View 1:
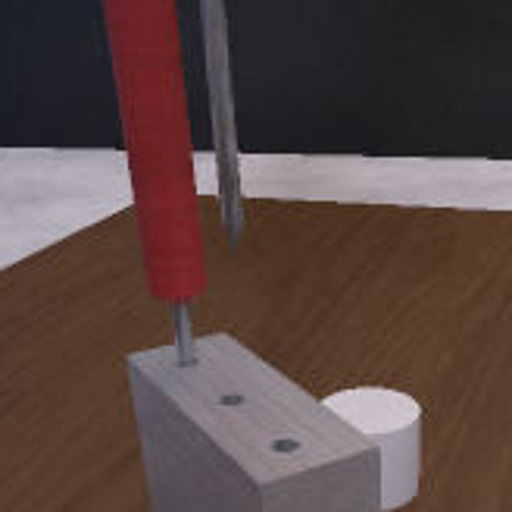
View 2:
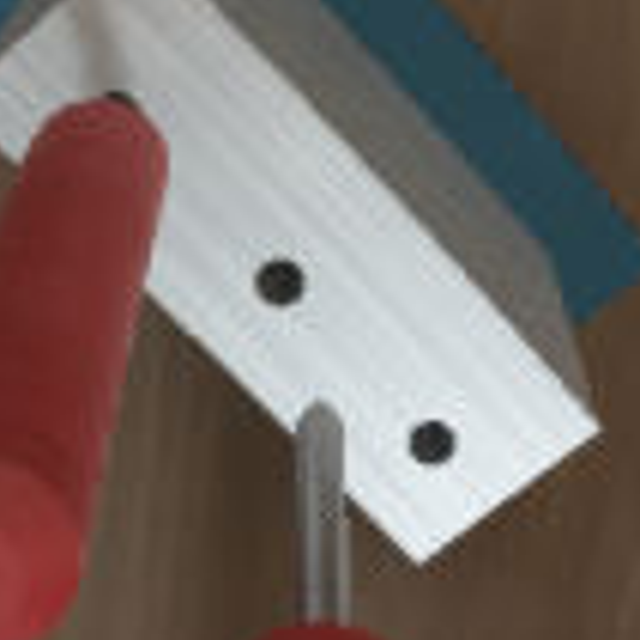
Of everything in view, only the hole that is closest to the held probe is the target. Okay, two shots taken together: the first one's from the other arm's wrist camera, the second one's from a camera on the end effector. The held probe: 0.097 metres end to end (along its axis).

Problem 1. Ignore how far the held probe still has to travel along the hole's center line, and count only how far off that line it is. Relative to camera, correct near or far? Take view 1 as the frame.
Far
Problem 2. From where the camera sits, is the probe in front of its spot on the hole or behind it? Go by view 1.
in front
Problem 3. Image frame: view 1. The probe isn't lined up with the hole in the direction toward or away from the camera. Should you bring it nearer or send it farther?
Farther
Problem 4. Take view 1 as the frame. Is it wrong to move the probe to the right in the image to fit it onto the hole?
Yes
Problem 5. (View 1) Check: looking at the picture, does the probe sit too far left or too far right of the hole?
Too far right
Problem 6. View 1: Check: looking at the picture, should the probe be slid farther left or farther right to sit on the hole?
Farther left
